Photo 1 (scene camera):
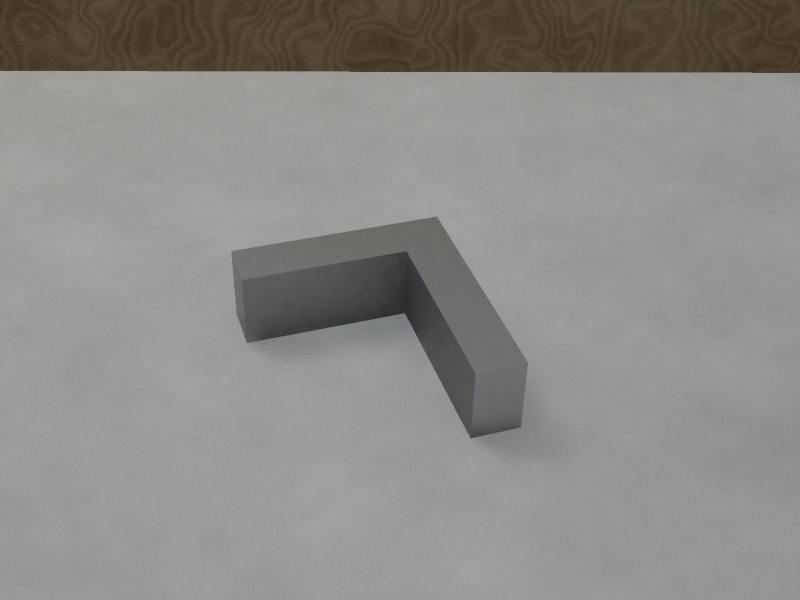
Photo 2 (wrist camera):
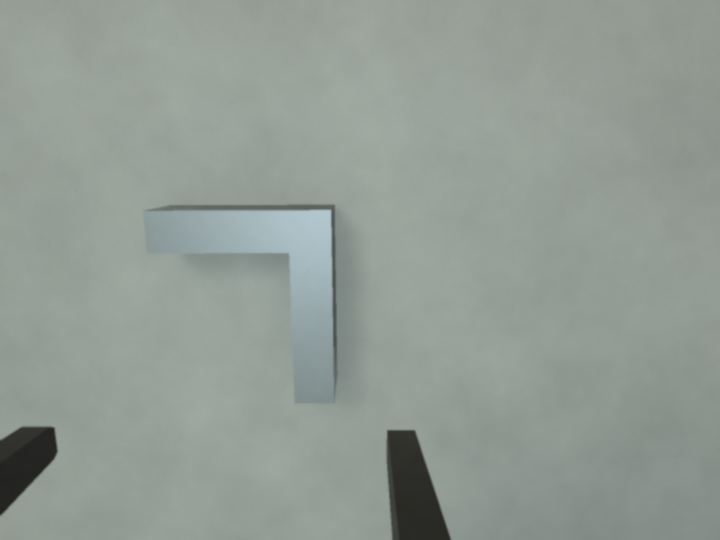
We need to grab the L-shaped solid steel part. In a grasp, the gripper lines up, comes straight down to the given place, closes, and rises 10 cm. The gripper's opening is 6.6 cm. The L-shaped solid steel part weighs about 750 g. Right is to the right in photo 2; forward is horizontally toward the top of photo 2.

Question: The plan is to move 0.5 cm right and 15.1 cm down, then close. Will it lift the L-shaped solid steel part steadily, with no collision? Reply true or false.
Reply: true
